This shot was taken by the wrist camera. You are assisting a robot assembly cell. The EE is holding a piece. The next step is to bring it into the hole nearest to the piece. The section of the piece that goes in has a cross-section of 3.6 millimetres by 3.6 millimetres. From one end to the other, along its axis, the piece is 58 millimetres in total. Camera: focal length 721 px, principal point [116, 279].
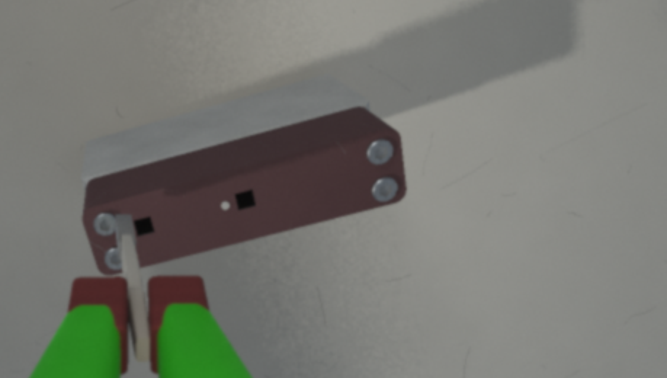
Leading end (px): [123, 221]
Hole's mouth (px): [143, 226]
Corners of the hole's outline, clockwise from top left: [133, 221], [149, 217], [154, 231], [138, 235]
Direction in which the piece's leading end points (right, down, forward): [-0.05, -0.43, 0.90]
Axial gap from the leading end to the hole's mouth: 11 mm
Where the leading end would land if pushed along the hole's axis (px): [122, 205]
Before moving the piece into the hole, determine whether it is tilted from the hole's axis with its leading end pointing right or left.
Left
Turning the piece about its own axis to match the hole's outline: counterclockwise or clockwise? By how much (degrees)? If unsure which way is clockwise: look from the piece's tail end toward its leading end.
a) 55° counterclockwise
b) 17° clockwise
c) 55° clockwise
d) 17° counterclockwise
d
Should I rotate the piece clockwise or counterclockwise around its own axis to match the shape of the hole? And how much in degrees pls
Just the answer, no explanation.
Counterclockwise, 17°
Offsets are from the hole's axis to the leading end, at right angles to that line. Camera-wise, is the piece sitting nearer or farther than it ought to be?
nearer
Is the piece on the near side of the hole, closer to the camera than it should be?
Yes
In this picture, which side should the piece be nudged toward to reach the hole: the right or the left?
It should be nudged toward the right.
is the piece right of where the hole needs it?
no
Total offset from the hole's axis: 8 mm
